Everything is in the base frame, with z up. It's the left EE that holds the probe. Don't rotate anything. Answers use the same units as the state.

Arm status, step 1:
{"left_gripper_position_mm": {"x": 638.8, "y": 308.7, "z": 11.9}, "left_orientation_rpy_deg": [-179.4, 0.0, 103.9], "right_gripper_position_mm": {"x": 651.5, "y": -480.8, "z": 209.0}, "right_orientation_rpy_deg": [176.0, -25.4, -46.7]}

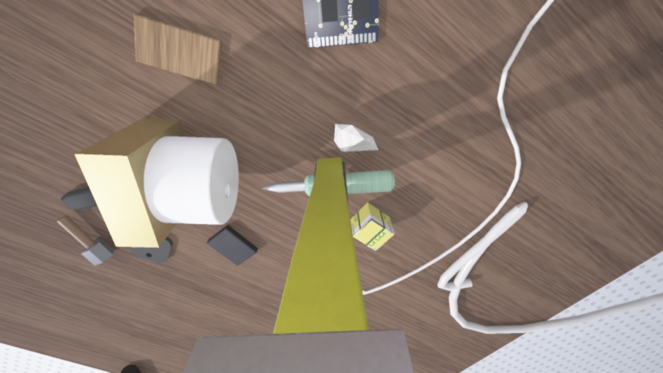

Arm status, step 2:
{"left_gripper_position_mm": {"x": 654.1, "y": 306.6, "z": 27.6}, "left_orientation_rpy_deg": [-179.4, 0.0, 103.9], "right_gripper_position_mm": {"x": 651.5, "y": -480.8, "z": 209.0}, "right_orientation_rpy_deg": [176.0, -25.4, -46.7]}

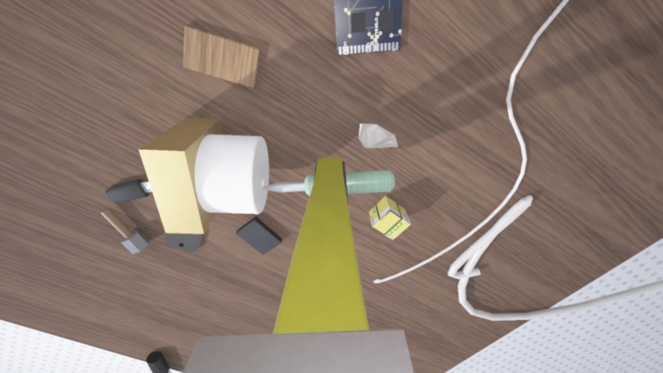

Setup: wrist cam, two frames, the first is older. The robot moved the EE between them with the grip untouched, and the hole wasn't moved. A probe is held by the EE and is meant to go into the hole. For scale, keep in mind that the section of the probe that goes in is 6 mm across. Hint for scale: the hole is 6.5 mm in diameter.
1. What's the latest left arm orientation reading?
[-179.4, 0.0, 103.9]

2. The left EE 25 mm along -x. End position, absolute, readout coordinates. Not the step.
{"x": 629.1, "y": 306.6, "z": 27.6}
